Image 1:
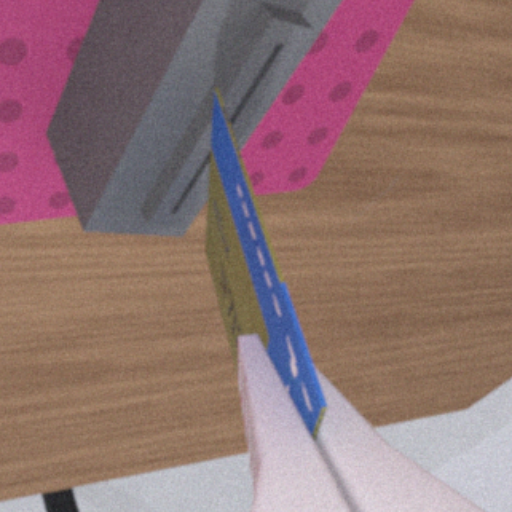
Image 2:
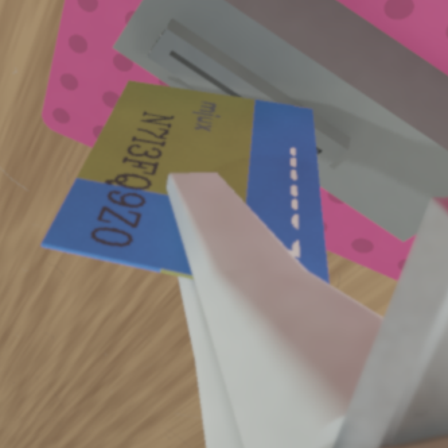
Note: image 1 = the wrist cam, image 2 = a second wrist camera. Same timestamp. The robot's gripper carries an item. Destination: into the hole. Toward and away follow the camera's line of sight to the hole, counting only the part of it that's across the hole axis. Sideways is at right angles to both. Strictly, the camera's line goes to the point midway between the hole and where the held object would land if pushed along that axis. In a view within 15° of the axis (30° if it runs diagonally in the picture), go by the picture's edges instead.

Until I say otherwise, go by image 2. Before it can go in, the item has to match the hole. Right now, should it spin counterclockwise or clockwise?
clockwise

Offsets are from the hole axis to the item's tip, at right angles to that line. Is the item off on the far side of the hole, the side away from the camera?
No

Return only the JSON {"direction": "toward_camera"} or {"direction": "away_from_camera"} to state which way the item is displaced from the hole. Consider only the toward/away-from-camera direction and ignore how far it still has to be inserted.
{"direction": "toward_camera"}

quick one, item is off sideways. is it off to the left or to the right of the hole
to the left

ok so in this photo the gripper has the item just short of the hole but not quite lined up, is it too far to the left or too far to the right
too far to the left

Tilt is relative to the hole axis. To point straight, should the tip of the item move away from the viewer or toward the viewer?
toward

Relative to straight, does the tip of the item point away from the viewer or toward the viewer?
away

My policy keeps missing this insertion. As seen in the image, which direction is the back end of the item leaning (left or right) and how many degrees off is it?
Right, 5 degrees

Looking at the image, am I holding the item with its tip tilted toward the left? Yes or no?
Yes

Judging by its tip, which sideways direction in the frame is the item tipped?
Left
